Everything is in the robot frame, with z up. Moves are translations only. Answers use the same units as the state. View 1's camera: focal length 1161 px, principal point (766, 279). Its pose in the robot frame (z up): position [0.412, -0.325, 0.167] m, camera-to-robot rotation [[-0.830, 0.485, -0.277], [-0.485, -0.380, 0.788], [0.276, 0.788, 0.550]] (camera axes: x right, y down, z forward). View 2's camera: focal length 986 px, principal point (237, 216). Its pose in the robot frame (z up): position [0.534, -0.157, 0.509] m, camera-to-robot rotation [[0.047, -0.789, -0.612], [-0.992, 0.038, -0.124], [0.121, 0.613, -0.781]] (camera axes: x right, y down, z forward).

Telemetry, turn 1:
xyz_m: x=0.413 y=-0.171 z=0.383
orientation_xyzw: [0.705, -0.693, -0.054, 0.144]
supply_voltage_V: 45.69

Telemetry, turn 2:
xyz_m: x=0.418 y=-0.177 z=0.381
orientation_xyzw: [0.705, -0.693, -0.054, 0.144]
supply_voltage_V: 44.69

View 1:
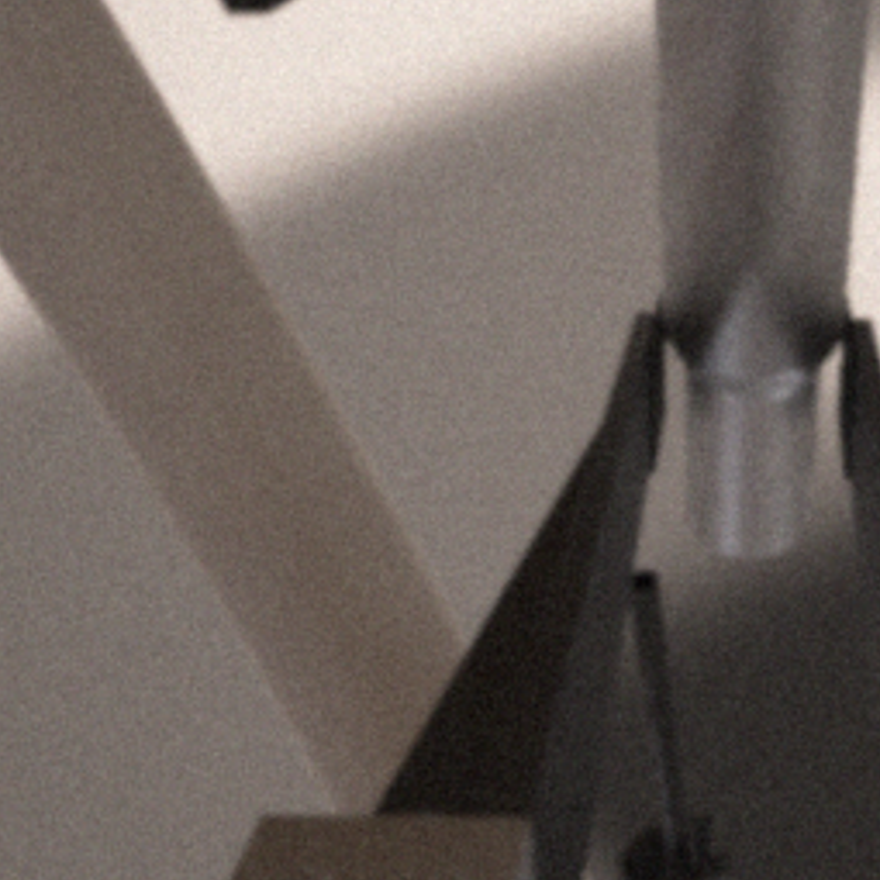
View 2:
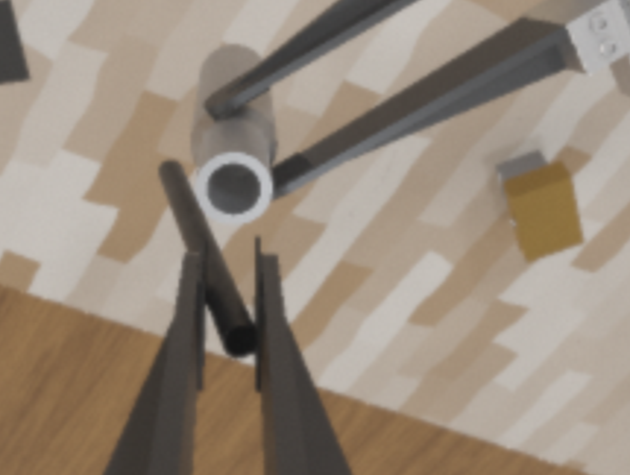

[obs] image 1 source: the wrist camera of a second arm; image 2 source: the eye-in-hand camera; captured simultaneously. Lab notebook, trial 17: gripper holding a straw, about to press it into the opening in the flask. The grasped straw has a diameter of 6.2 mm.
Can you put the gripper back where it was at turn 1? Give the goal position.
x=0.413 y=-0.171 z=0.383
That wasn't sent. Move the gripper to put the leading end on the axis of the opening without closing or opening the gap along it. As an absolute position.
x=0.406 y=-0.192 z=0.387
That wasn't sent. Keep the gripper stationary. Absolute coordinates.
x=0.418 y=-0.177 z=0.381
